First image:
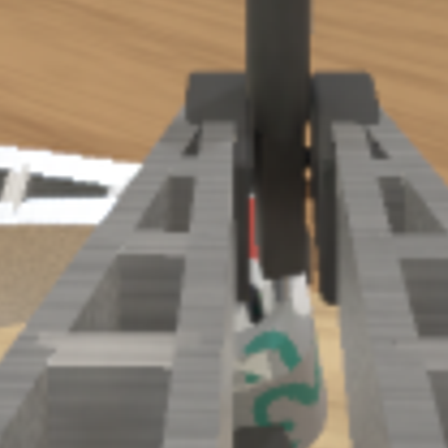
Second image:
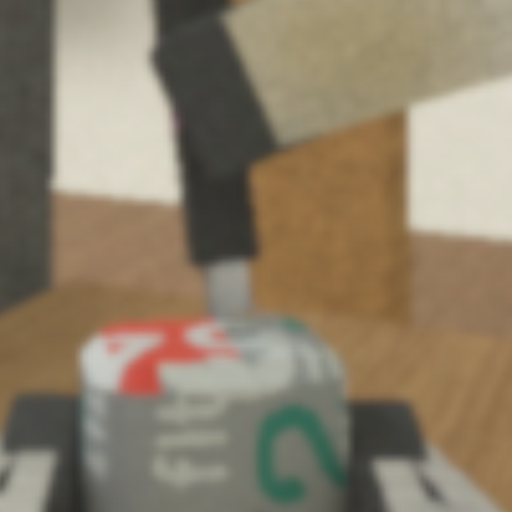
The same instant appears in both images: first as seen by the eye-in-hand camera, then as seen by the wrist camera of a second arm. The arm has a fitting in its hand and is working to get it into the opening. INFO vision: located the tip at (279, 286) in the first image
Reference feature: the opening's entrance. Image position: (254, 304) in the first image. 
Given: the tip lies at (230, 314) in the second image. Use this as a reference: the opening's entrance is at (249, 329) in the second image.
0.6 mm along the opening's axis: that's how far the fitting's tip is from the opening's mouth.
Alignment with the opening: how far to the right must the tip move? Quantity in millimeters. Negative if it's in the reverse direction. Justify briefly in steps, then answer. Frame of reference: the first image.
Tip at (279, 286), opening at (254, 304)
Gap along the axis ≈ 0.6 mm
Pushed straight in, it lands at (280, 290)
Its miss has a component of 28.2 px to the right
Scale that way ≈ 8.73 px/mm
Offset = 28.2 / 8.73 = 3.2 mm
Answer: -3.2
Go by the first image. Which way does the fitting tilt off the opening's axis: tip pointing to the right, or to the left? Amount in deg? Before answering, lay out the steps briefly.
Tip at (279, 286)
30 mm back along its center line: (278, 71)
If it were straight, that would be at (240, 96)
The difference has a component of 42.3 px to the right
At about 9.42 px/mm, that's 42.3 / 9.42 = 4.5 mm
Its tail end leans asin(4.5 / 30) = 9° that way, so its tip points to the left
Answer: left, 9°
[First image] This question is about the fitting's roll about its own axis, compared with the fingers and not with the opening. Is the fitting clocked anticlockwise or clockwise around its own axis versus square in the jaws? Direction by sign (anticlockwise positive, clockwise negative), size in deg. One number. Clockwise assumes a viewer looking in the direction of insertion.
8
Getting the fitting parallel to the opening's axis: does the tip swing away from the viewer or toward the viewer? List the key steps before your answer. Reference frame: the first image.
If it were straight, the fitting would be seen about 36° from end-on
It's seen about 41° from end-on
Its tail end leans 41 - 36 = 5° away from the viewer, so its tip points toward the viewer
Answer: away
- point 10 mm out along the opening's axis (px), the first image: (241, 244)
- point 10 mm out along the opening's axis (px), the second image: (247, 220)
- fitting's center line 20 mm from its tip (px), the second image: (204, 103)
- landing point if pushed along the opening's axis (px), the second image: (230, 320)
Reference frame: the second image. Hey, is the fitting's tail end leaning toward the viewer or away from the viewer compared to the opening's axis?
away
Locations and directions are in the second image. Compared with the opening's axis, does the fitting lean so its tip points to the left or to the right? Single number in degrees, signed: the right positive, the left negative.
7
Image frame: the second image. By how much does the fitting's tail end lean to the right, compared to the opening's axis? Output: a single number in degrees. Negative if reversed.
-7
